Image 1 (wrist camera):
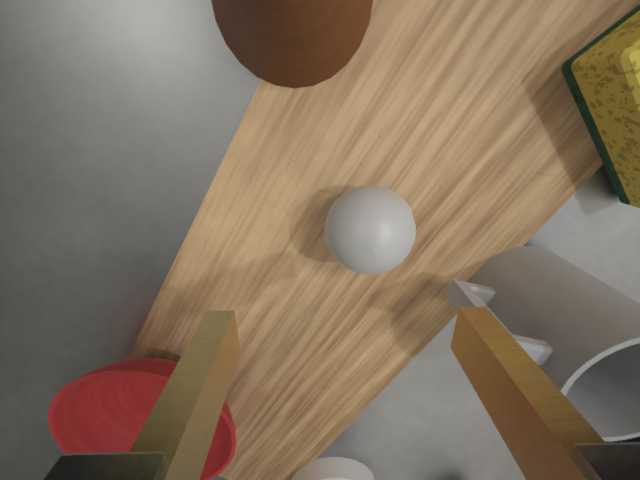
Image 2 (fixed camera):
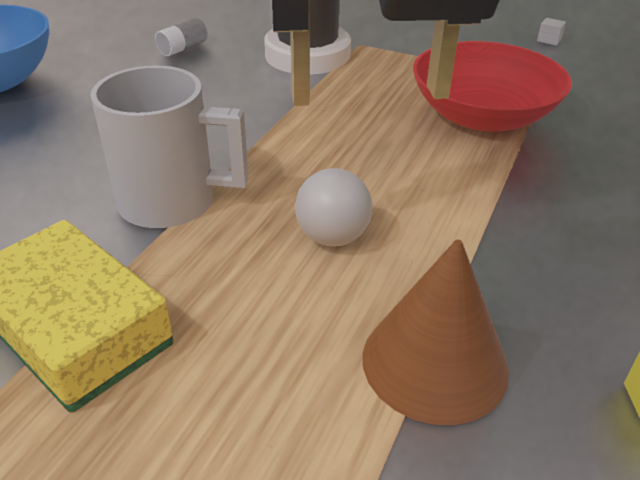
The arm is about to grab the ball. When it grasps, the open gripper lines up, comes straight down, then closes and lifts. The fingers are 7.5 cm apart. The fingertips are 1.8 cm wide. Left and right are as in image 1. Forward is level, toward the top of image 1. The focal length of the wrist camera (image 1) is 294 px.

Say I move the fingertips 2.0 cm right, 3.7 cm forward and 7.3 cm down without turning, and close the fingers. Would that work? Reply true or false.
false

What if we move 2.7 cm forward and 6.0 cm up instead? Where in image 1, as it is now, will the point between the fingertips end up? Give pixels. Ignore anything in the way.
(399, 475)

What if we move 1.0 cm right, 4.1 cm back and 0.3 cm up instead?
(368, 414)

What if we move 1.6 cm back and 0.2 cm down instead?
(344, 359)

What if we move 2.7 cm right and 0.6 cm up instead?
(428, 340)

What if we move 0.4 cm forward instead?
(346, 318)

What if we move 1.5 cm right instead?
(388, 327)

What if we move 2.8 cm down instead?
(339, 284)

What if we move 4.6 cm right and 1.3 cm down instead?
(460, 303)
